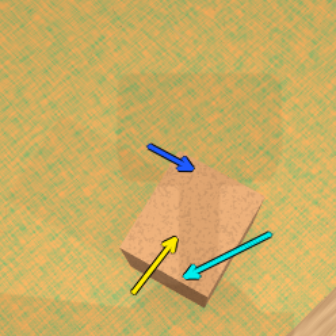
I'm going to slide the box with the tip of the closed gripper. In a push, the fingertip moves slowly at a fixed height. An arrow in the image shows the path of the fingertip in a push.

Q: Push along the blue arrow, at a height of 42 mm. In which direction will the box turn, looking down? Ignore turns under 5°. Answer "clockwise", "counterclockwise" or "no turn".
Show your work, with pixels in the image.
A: The push goes from (149, 146) to (191, 168).
In the image, it goes mostly right.
The center of mass is at (192, 234). Projected to the push's height, it's at (192, 225).
The push's line passes above the center of mass.
Pushing right, above the center of mass, turns it clockwise.
Answer: clockwise
